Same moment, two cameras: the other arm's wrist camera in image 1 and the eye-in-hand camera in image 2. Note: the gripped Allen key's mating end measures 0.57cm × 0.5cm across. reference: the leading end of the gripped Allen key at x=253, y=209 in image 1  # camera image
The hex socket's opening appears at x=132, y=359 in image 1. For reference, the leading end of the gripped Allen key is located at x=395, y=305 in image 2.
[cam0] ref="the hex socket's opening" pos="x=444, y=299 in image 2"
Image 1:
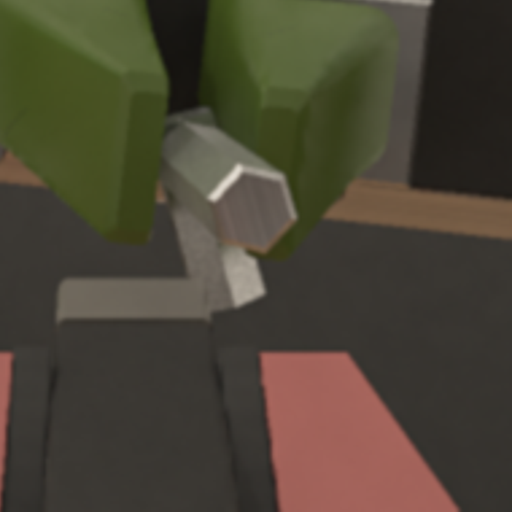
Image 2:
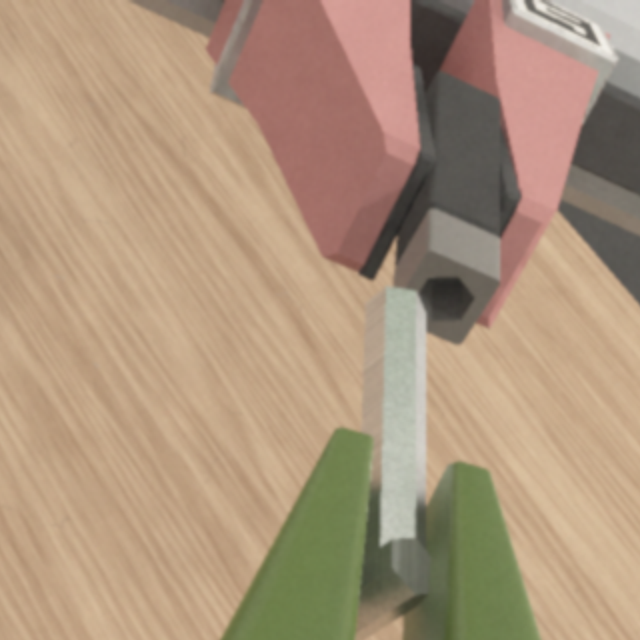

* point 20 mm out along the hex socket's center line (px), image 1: x=129, y=268
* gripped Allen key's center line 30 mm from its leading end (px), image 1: x=192, y=158
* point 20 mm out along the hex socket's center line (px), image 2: x=439, y=422
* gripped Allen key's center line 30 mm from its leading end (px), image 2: x=391, y=558
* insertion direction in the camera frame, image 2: [0.06, -0.69, 0.72]
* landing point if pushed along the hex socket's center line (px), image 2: x=401, y=229
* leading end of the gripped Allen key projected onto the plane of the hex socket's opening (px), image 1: x=266, y=263

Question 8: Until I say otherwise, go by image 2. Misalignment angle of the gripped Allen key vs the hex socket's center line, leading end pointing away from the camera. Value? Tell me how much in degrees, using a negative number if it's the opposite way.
-8

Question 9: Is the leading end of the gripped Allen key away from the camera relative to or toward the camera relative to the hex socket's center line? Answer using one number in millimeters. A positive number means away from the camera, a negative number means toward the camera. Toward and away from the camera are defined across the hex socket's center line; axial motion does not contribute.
-8.1

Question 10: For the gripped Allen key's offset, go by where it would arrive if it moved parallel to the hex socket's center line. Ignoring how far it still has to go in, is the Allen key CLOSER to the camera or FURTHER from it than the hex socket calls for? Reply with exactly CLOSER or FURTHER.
CLOSER

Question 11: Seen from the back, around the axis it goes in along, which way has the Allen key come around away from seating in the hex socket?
Clockwise

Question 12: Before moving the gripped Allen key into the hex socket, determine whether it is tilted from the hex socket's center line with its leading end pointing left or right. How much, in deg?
left, 2 deg

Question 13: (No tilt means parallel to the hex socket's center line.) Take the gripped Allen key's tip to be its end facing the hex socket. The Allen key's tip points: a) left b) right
a

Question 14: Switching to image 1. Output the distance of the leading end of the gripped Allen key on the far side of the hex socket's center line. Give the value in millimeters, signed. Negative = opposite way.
-4.5

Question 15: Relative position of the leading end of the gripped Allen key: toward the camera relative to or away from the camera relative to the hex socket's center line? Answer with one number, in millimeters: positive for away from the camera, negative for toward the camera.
-4.5

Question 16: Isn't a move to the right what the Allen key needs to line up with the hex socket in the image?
No

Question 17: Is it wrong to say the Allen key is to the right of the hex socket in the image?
No
